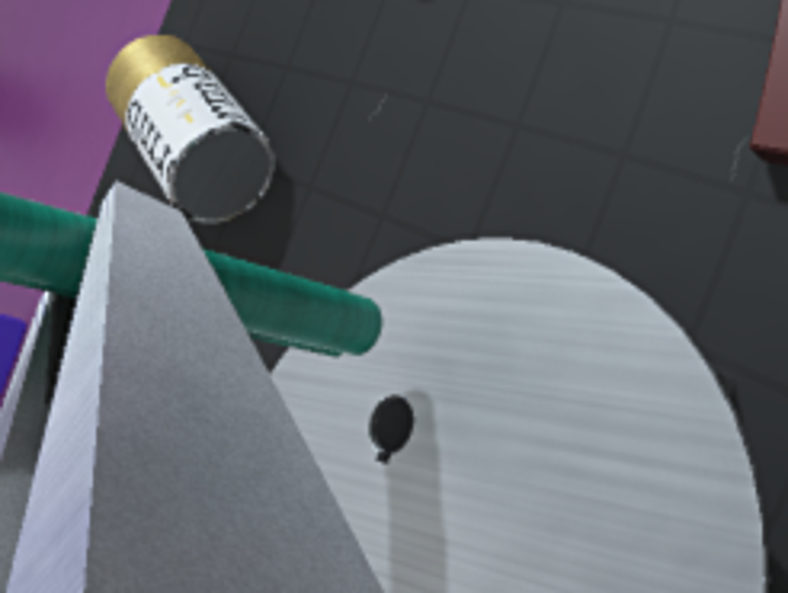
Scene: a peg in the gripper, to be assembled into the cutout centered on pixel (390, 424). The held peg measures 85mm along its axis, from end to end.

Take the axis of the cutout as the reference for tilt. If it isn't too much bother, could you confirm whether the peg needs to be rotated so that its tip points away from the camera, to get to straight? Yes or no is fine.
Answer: No
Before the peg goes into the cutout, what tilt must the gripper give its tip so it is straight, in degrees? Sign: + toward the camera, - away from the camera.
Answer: +4°
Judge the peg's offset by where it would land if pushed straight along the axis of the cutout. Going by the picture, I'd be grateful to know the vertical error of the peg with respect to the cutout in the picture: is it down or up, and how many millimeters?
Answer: Up, 12 mm
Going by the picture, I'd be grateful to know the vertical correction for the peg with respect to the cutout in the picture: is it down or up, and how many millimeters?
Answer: Down, 12 mm
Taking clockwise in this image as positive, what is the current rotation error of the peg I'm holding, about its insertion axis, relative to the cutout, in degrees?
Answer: +42°
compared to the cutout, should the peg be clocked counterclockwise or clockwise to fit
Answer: counterclockwise
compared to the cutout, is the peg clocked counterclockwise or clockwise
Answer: clockwise
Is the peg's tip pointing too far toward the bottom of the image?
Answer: No
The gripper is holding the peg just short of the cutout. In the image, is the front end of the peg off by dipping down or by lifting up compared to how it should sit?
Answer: up
